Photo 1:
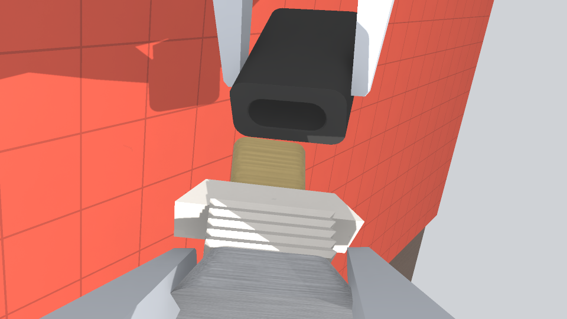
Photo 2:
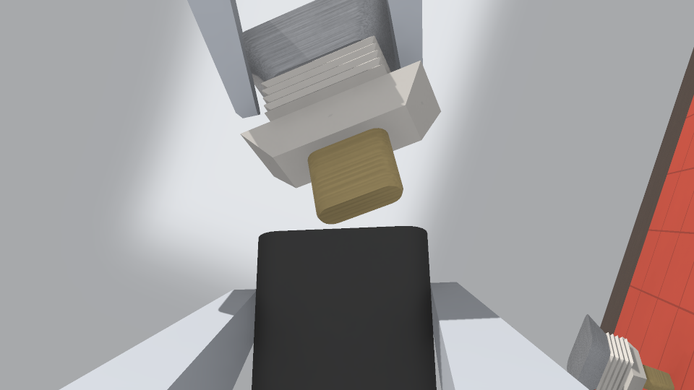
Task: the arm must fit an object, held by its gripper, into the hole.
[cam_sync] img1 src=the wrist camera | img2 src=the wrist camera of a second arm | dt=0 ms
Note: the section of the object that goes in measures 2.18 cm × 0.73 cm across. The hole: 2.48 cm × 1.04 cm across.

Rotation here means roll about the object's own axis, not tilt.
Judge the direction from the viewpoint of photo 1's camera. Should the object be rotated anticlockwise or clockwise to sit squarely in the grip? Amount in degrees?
13.5° anticlockwise
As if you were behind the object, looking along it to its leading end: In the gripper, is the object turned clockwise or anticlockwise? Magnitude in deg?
13.5° clockwise
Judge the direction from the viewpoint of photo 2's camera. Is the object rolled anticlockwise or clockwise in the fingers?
Anticlockwise
